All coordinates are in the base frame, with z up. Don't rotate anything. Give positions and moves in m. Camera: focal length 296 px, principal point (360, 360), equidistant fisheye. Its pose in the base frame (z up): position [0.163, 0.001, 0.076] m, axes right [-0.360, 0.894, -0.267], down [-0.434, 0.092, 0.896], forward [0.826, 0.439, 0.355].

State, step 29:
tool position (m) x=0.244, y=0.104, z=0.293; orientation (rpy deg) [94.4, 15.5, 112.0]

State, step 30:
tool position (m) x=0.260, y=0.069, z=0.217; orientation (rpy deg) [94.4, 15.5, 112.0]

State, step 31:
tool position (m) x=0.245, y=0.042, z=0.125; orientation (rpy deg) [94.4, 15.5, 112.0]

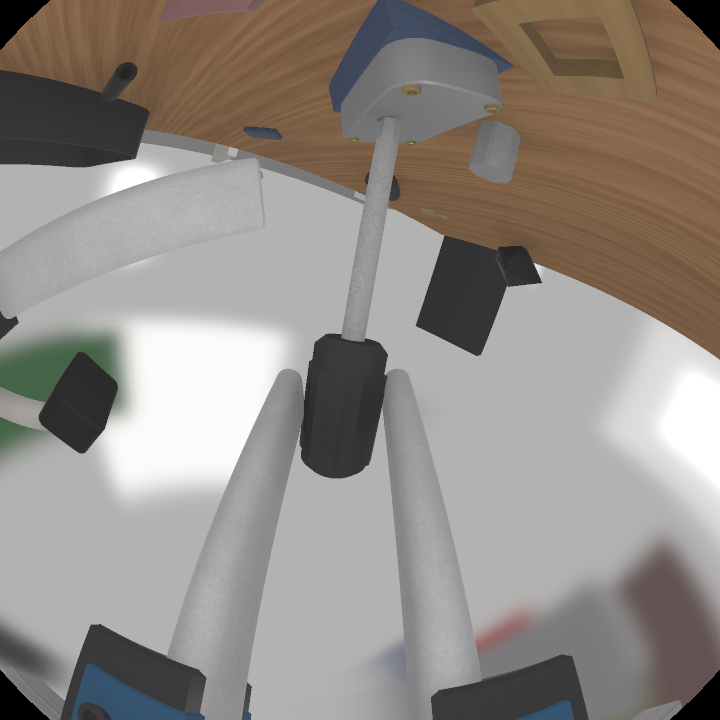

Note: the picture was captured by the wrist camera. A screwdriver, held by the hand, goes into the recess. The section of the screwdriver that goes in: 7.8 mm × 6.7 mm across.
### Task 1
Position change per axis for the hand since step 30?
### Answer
x=-0.015, y=-0.027, z=-0.092

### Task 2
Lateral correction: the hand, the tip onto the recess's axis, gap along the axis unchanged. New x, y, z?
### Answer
x=0.246, y=0.041, z=0.125

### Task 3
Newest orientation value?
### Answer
[94.4, 15.5, 112.0]
